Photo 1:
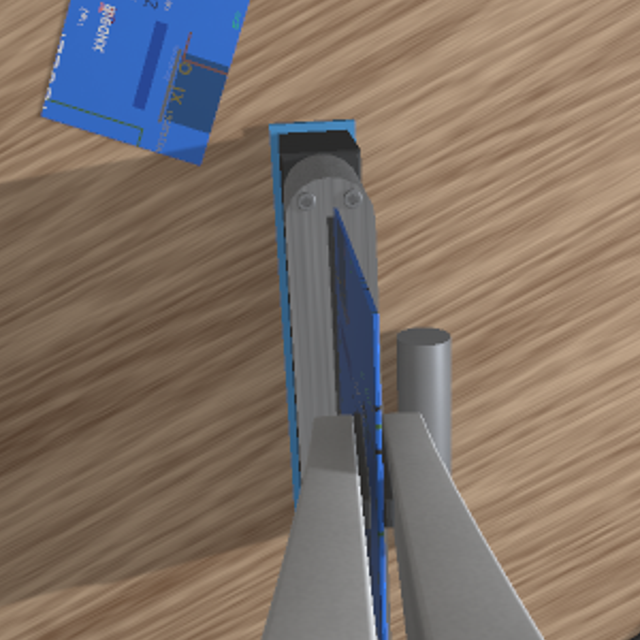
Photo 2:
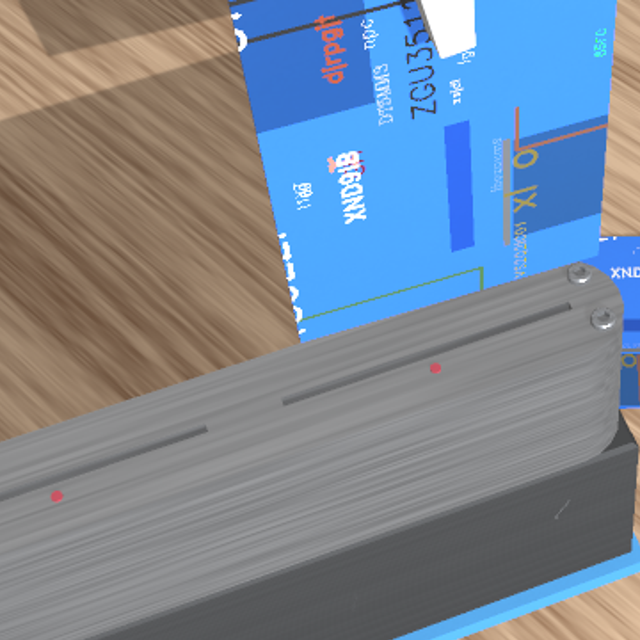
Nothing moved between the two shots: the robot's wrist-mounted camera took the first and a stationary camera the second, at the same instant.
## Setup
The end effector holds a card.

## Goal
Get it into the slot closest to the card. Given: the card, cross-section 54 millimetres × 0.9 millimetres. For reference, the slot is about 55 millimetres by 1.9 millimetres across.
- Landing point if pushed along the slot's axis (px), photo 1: (335, 302)
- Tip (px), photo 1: (339, 320)
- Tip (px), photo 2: (451, 296)
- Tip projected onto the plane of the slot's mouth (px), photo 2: (457, 344)
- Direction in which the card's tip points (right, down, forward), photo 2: [0.01, 0.55, 0.84]
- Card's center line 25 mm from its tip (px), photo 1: (347, 355)
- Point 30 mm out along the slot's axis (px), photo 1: (345, 367)

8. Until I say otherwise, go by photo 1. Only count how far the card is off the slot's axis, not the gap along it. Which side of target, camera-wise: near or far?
Near.

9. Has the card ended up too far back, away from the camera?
No

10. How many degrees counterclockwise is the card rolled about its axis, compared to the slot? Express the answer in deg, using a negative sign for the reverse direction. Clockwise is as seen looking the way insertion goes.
-1
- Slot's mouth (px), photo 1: (335, 322)
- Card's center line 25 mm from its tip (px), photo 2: (445, 199)
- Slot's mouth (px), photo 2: (428, 353)
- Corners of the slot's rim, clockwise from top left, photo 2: (283, 397), (565, 302), (569, 310), (286, 405)
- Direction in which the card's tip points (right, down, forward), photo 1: [-0.07, -0.22, 0.97]
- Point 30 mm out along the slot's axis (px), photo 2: (413, 247)

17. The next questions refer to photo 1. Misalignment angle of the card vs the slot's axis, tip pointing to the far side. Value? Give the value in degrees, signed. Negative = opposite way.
2

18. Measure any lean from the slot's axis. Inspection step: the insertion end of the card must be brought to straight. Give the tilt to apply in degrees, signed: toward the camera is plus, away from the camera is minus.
2°
